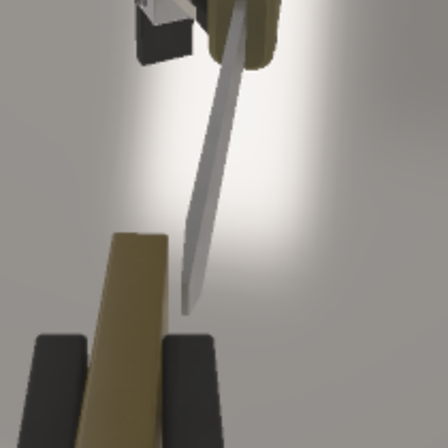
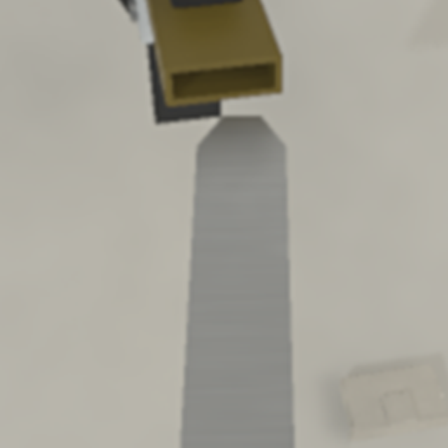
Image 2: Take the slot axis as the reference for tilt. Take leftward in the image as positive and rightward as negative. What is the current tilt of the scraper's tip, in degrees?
-12°

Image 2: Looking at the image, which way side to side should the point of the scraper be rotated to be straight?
Left

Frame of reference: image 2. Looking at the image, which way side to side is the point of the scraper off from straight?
Right

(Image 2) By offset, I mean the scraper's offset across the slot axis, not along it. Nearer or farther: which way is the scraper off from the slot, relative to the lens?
Farther

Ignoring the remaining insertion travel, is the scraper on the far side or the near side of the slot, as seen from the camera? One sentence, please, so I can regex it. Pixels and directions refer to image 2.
It is on the far side.

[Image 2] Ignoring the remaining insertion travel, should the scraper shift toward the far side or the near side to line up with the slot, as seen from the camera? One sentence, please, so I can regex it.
It should shift toward the near side.

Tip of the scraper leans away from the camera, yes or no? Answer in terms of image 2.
No

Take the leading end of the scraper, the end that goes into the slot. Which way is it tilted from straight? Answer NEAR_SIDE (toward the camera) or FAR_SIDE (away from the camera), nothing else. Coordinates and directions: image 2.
NEAR_SIDE

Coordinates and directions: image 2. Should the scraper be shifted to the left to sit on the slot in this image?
Yes
